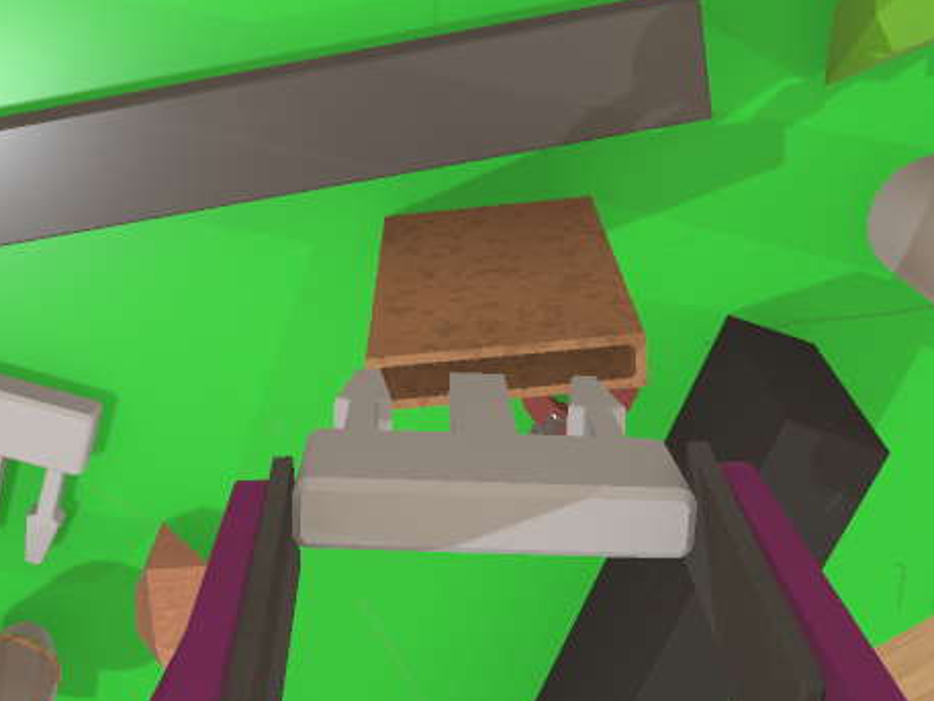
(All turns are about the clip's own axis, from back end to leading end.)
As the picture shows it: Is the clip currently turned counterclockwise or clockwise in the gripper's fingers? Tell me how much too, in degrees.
clockwise, 4 degrees

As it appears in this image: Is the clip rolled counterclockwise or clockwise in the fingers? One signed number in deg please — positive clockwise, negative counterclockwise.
4

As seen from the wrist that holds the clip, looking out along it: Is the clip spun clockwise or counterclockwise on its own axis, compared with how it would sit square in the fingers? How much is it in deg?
clockwise, 4 degrees
